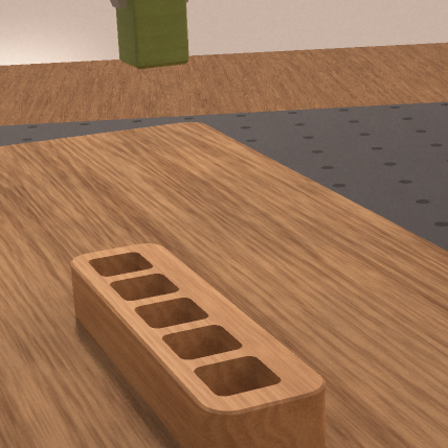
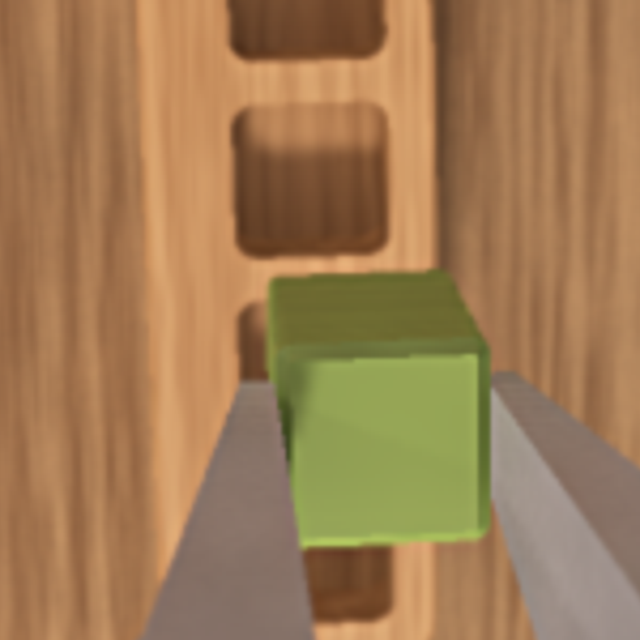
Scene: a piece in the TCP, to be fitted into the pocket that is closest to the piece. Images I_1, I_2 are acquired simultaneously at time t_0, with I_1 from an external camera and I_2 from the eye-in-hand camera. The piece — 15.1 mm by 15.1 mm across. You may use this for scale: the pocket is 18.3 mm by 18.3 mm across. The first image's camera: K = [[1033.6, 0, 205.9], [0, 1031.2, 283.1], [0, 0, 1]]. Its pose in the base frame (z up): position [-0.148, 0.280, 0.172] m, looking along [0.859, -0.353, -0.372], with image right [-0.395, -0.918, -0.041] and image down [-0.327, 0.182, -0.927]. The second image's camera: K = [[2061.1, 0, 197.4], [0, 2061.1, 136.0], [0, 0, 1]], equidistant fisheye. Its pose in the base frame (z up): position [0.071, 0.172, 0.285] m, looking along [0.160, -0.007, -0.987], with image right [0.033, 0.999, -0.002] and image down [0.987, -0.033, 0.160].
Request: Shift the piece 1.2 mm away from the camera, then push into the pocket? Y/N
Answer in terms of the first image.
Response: No. That move goes the wrong way. Shift the piece 1.2 mm toward the camera. Then slide it straight in.
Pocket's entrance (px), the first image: (171, 312)
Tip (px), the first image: (154, 62)
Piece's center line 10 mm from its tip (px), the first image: (151, 25)
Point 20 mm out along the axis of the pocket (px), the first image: (167, 248)
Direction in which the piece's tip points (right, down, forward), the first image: [0.04, 0.93, 0.37]
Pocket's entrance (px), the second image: (311, 180)
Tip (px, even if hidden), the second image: (360, 360)
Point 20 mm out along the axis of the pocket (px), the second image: (321, 215)
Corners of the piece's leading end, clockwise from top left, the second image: (277, 284), (440, 278), (441, 434), (281, 440)
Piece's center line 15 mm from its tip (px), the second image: (375, 414)
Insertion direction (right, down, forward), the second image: [0.00, -0.16, 0.99]
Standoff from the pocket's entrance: 73.0 mm
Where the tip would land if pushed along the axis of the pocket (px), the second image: (313, 192)
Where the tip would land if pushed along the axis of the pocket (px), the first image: (168, 310)
